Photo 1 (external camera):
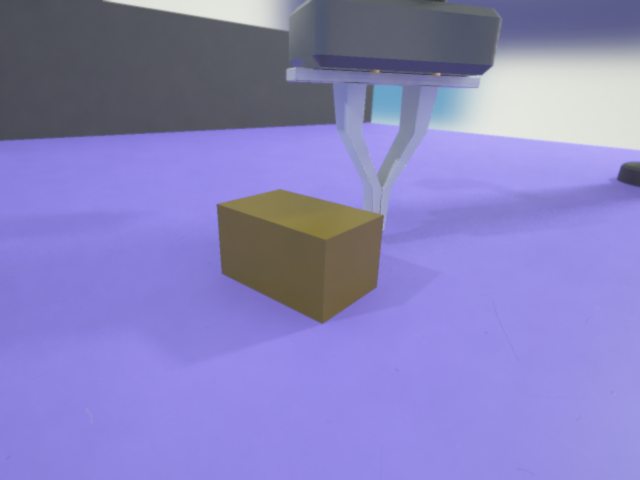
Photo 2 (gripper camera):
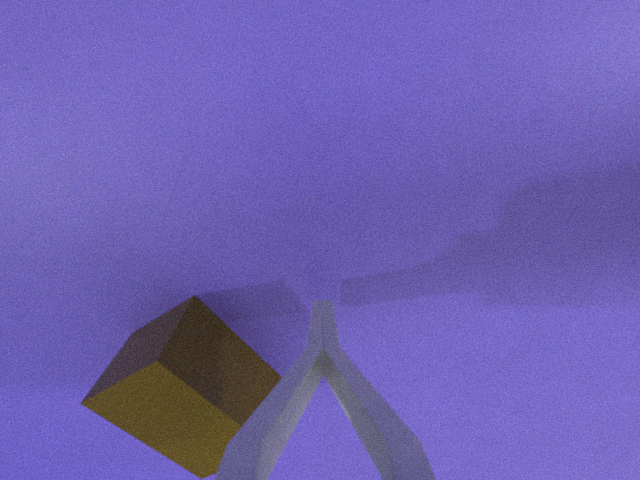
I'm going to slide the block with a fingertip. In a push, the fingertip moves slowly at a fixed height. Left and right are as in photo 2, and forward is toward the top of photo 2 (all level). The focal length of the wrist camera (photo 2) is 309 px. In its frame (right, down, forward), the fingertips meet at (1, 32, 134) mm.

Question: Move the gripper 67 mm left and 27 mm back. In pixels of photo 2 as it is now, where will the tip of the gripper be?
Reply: (181, 357)

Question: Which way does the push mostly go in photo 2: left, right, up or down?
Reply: left

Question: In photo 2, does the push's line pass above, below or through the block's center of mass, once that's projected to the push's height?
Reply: Above it

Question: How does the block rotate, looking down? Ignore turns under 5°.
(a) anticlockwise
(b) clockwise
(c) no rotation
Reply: a

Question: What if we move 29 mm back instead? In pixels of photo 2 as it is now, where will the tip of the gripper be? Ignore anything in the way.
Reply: (322, 360)

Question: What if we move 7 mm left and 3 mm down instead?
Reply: (307, 308)
